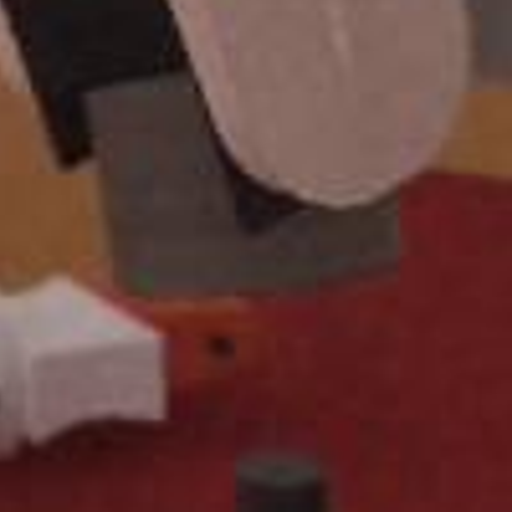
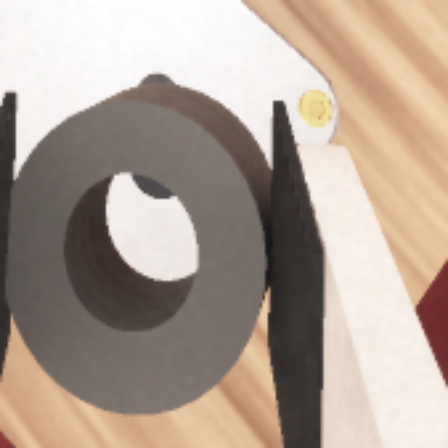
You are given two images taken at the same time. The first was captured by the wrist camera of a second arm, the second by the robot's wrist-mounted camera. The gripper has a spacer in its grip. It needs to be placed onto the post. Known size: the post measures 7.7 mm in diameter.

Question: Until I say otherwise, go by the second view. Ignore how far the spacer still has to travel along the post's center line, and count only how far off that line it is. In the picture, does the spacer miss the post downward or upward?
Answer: It misses downward in the picture.
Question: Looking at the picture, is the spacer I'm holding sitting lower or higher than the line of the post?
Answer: lower
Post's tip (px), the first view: (280, 467)
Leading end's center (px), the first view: (256, 272)
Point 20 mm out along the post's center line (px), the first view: (273, 236)
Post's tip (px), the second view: (161, 161)
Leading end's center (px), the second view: (163, 211)
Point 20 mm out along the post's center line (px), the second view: (164, 196)
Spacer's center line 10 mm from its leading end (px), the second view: (144, 234)
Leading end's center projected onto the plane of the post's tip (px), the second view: (161, 179)
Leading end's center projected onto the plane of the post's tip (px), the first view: (262, 472)
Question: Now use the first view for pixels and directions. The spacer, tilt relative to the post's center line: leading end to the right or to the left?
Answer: Right
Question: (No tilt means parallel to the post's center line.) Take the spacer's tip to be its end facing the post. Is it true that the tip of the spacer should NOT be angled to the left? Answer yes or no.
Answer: no
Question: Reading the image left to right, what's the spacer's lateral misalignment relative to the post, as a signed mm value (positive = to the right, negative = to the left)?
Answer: -1.5 mm
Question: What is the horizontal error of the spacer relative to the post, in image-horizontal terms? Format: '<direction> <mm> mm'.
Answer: left 1.5 mm
